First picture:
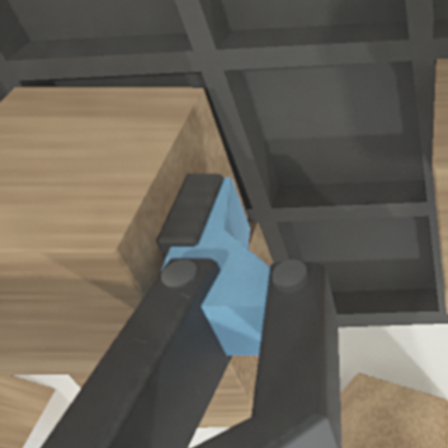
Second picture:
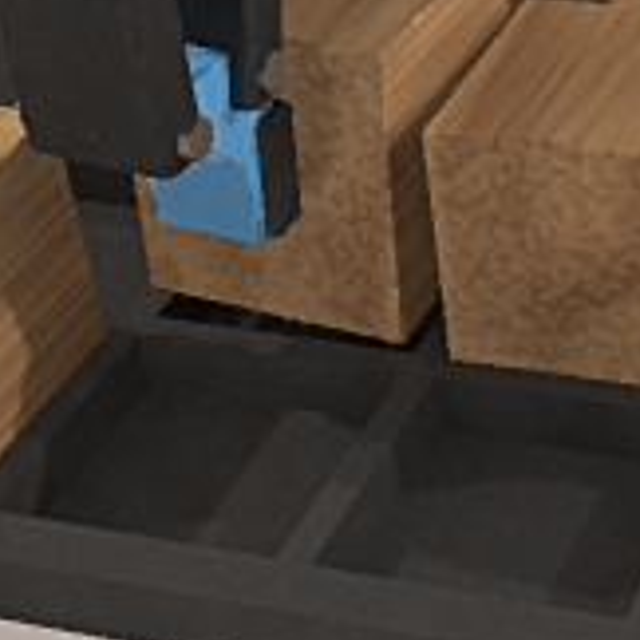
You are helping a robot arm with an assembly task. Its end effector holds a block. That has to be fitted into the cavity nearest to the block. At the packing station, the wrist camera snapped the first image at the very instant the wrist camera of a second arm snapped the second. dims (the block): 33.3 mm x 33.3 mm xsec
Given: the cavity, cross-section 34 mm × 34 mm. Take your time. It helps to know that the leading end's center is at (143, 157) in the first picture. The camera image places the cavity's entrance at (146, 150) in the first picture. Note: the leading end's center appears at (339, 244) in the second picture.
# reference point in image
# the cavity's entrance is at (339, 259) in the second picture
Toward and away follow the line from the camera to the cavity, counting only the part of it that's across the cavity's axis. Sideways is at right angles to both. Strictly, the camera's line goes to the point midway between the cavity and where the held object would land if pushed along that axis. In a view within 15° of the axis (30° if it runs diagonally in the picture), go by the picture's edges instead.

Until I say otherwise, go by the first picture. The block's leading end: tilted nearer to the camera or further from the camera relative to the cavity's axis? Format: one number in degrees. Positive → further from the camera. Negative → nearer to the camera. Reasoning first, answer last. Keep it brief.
If it were straight, the block would be seen about 46° from end-on
It's seen about 48° from end-on
Its rear end leans 48 - 46 = 2° further from the camera, so its leading end points nearer to the camera
=> -2
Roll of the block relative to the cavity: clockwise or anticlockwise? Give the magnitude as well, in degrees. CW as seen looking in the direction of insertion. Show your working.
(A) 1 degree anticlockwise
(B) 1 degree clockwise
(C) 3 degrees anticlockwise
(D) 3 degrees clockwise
Across its leading end, its midline runs from (59, 157) to (228, 157)
Matched to the cavity, that would run from (61, 160) to (226, 153)
So it's rolled about 3° clockwise
=> D
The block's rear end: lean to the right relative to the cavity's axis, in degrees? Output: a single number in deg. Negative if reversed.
2
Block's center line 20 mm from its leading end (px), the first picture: (99, 234)
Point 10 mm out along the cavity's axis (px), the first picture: (124, 183)
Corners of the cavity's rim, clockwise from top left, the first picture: (18, 80), (201, 71), (253, 209), (100, 215)
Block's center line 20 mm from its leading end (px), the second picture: (325, 102)
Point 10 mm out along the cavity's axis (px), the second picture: (328, 190)
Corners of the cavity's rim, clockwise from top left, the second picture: (274, 177), (514, 205), (414, 353), (153, 317)
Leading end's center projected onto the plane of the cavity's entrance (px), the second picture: (341, 258)
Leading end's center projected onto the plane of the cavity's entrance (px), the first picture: (147, 151)
